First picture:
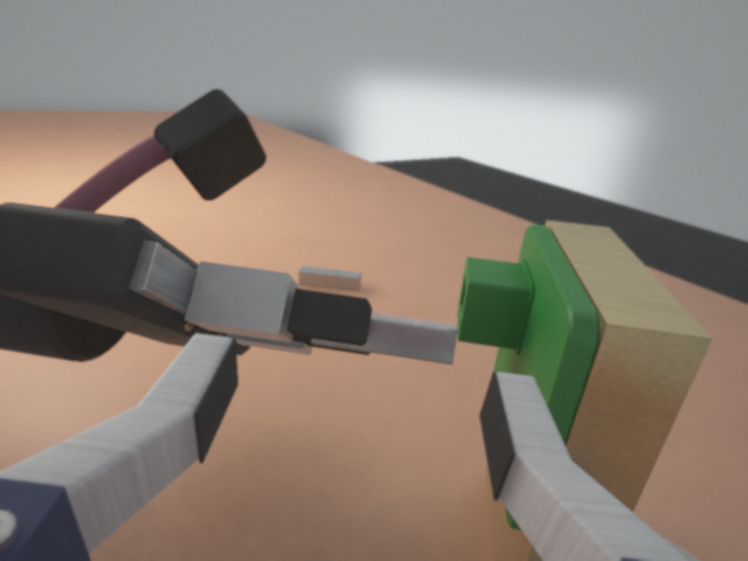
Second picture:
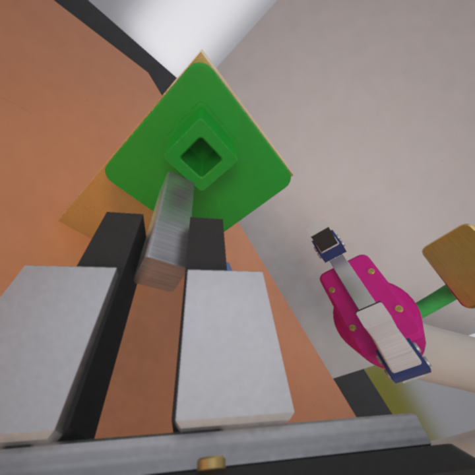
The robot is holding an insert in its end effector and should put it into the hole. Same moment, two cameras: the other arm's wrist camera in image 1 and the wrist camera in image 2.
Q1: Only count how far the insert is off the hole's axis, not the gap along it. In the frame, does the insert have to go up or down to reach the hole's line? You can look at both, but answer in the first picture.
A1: It has to go up in the frame.
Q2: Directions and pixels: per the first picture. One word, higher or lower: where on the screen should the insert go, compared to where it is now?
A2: higher
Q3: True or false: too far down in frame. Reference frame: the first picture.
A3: True
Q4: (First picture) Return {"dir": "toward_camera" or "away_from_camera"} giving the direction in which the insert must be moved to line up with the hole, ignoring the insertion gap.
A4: {"dir": "toward_camera"}
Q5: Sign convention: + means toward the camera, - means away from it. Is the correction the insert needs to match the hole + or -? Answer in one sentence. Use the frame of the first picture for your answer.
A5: The correction is +.
